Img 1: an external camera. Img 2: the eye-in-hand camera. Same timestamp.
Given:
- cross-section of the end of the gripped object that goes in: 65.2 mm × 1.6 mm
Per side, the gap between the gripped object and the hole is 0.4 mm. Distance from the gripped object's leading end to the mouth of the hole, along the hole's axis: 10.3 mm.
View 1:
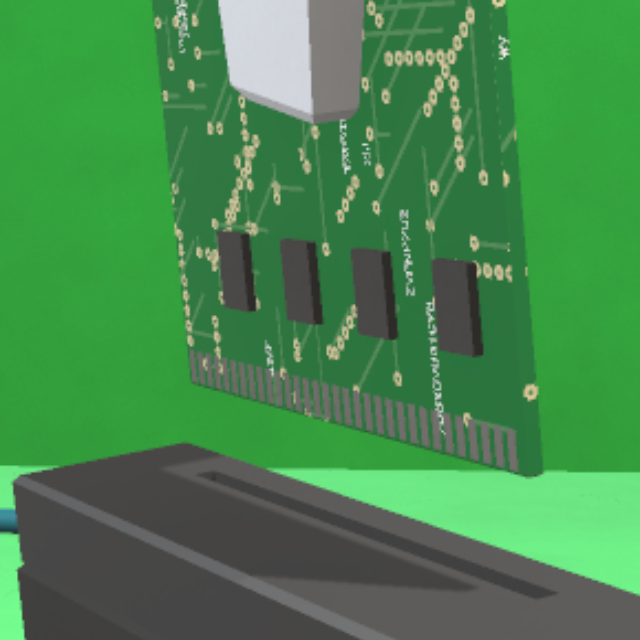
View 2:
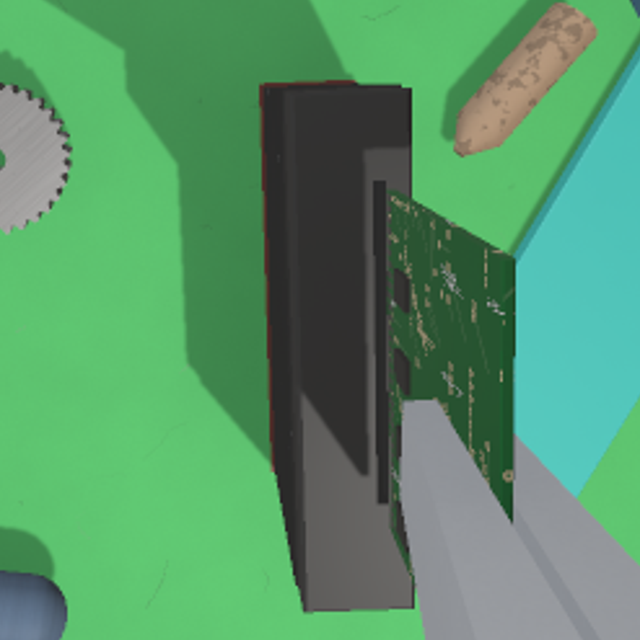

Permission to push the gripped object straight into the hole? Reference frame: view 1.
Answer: Yes. It's lined up and straight, so guide it straight in.
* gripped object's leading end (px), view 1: [343, 423]
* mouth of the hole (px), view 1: [352, 525]
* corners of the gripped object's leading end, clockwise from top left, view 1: [195, 385], [208, 383], [535, 473], [520, 476]
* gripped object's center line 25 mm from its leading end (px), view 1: [319, 170]
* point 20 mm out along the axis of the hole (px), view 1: [333, 326]
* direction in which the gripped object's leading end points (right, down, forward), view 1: [0.10, 0.99, 0.13]
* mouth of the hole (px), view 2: [381, 346]
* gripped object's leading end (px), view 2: [392, 363]
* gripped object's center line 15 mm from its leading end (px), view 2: [411, 392]
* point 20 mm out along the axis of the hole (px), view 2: [404, 381]
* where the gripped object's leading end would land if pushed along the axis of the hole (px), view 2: [381, 346]
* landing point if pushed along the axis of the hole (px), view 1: [352, 525]

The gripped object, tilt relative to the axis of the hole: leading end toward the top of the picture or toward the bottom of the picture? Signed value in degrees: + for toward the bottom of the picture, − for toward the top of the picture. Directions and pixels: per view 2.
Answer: 0.0
